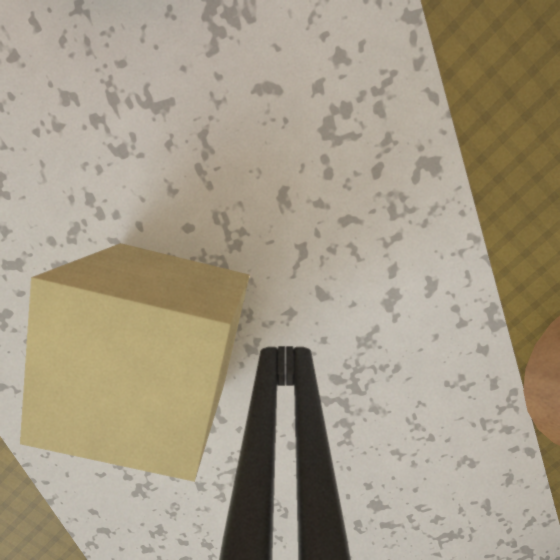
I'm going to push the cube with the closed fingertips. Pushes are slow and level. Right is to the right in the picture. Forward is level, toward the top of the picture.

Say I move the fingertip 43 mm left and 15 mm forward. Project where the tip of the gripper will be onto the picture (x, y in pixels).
(158, 310)

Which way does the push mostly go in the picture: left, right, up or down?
left

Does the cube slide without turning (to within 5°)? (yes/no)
no

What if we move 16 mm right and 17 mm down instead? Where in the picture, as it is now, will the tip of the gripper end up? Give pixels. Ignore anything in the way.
(326, 332)

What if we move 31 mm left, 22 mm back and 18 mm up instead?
(185, 442)

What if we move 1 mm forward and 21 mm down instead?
(285, 326)

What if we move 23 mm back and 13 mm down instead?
(285, 389)

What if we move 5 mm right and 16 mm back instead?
(301, 394)
